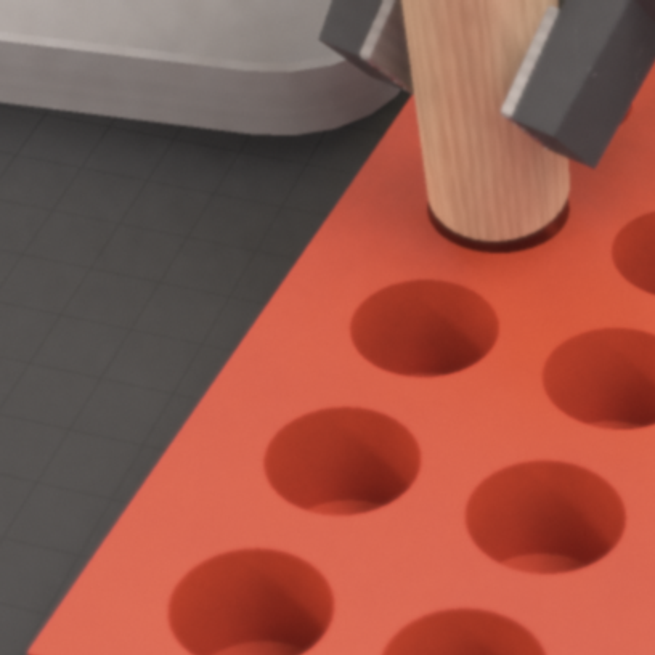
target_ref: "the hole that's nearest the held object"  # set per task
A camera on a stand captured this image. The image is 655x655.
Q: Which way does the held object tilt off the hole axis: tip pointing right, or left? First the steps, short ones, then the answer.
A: Tip at (498, 186)
30 mm back along its center line: (484, 44)
If it were straight, that would be at (499, 20)
The difference has a component of 15.1 px left
At about 6.96 px/mm, that's 15.1 / 6.96 = 2.2 mm
Its back end leans asin(2.2 / 30) = 4° that way, so its tip points right
Answer: Right
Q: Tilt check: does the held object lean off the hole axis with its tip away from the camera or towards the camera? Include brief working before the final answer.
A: Tip at (498, 186)
30 mm back along its center line: (484, 44)
If it were straight, that would be at (499, 20)
The difference has a component of 20.8 px towards the camera
At about 4.01 px/mm, that's 20.8 / 4.01 = 5.2 mm
Its back end leans asin(5.2 / 30) = 10° that way, so its tip points away from the camera
Answer: Away
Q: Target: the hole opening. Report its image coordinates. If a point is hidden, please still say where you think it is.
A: (498, 208)
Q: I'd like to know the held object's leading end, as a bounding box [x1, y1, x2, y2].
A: [428, 134, 569, 240]
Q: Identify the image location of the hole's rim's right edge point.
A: (569, 208)
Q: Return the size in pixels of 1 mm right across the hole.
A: 6.5
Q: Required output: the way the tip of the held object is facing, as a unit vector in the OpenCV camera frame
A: [0.08, 0.55, 0.83]
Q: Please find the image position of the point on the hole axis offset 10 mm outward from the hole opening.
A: (498, 155)
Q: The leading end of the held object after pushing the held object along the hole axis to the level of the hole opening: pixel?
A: (498, 208)
